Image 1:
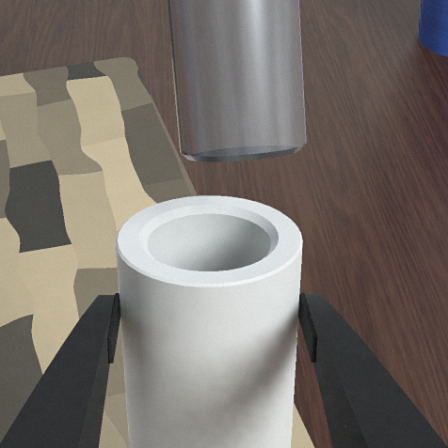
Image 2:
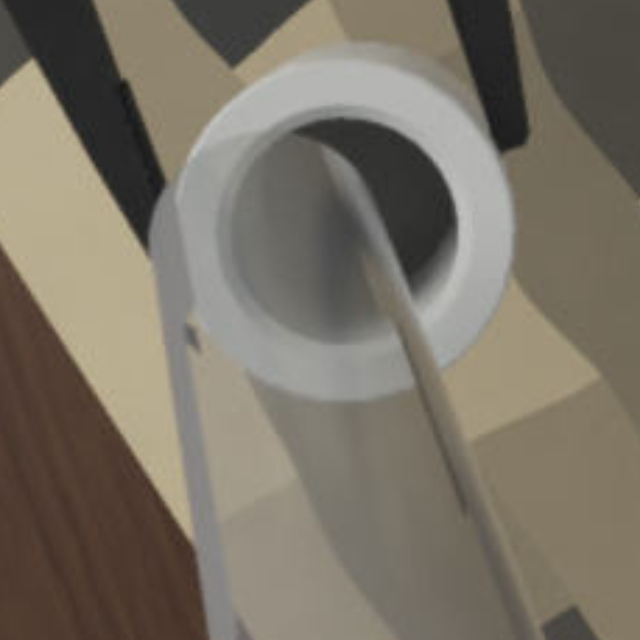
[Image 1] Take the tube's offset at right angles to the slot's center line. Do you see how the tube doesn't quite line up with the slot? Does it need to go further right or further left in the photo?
It needs to go further left.
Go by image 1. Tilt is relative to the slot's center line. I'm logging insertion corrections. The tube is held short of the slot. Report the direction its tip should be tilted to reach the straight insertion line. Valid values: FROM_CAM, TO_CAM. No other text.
FROM_CAM
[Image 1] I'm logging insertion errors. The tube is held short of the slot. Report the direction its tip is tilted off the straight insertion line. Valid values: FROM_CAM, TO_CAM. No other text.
TO_CAM
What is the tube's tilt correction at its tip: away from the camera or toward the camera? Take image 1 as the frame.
The tip needs 17° away from the camera.
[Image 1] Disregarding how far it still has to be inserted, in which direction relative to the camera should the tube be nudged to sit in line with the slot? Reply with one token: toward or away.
away
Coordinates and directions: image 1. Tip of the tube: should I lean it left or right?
Left.
